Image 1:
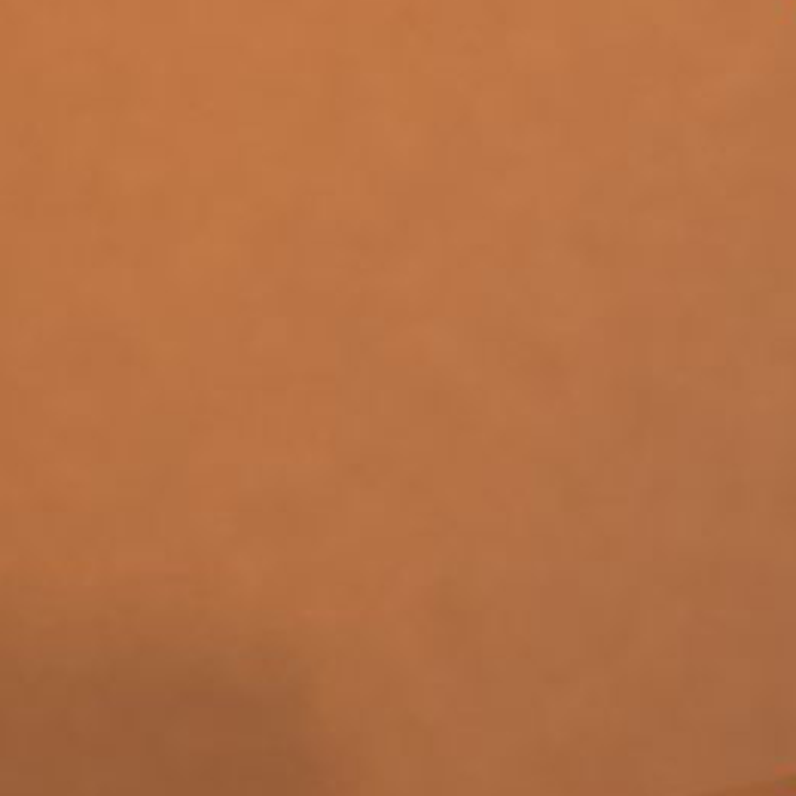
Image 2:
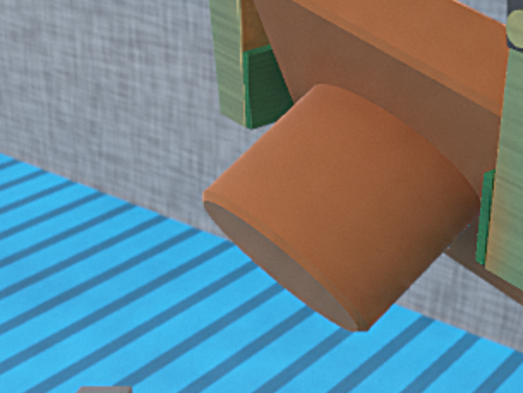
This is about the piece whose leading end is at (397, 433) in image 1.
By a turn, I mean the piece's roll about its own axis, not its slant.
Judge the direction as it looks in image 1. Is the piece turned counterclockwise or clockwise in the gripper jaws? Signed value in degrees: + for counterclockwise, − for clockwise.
+11
